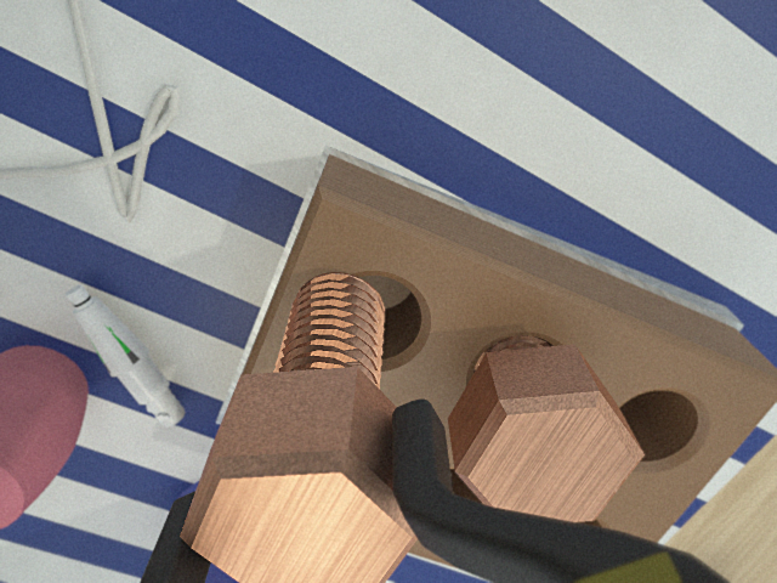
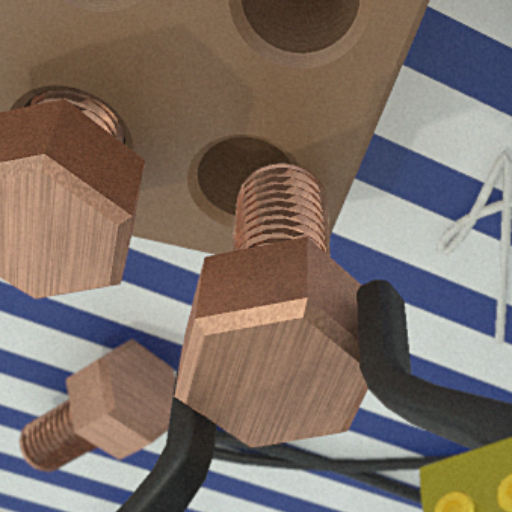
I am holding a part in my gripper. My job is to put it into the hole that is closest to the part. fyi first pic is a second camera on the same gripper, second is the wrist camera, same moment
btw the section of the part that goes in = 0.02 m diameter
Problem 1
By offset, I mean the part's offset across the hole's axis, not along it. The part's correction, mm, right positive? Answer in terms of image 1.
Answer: 7.8 mm

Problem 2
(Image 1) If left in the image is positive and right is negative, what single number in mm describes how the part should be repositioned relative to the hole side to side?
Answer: -7.8 mm

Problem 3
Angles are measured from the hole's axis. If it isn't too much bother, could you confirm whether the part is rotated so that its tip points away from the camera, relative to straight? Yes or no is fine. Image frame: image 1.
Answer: No

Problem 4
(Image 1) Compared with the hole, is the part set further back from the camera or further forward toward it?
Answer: Further forward

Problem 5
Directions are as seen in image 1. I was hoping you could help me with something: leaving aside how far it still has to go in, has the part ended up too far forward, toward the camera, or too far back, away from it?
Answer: forward
